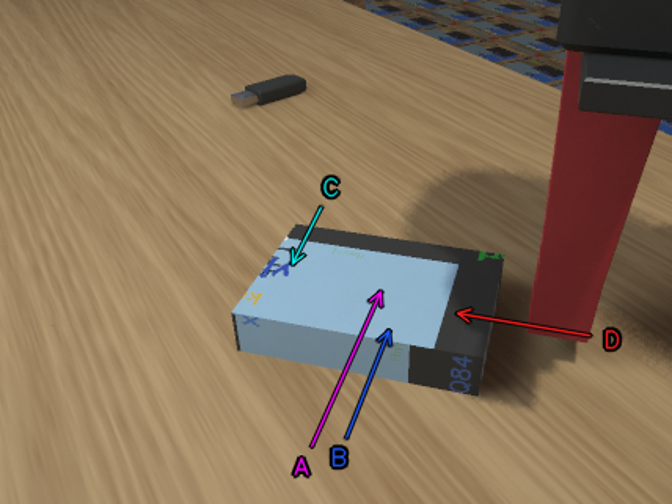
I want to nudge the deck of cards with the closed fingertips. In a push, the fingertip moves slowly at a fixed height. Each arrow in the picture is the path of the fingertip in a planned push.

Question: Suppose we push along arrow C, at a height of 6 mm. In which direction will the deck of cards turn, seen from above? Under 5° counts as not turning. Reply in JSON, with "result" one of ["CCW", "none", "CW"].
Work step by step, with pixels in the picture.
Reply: The push goes from [321, 207] to [292, 263].
In the picture, it goes mostly down.
The center of mass is at [376, 300].
The push's line passes left of the center of mass.
Pushing down, left of the center of mass, turns it counterclockwise.
Answer: {"result": "CCW"}
